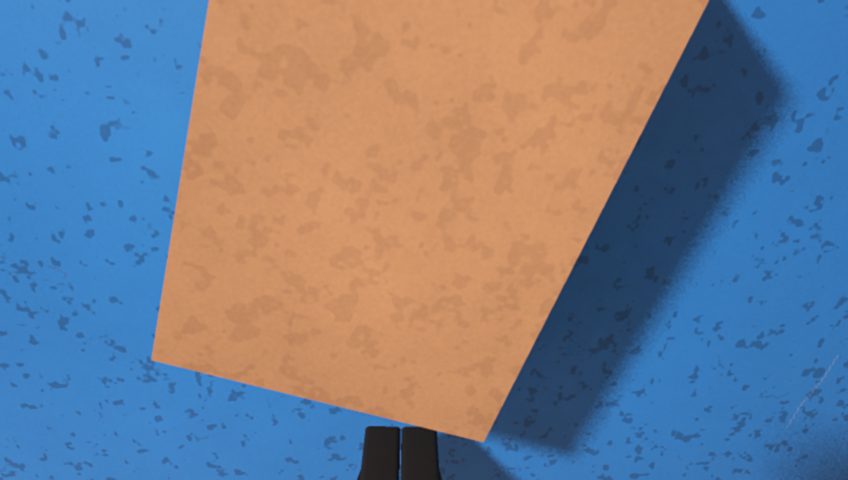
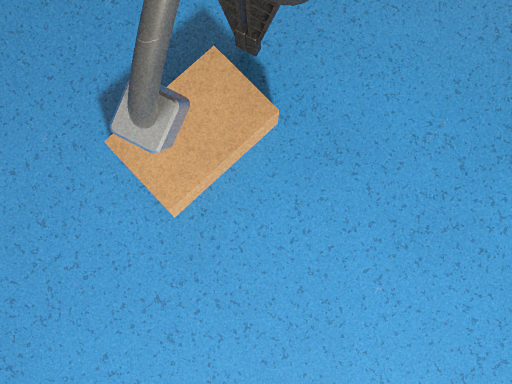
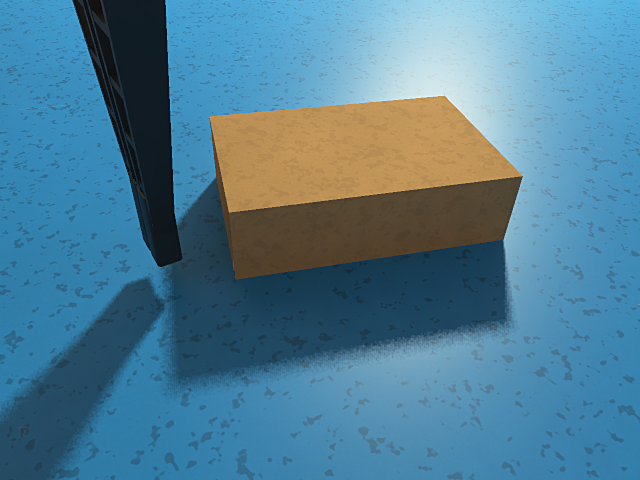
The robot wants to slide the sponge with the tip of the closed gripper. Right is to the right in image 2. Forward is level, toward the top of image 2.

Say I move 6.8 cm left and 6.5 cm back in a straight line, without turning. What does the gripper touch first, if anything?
The sponge
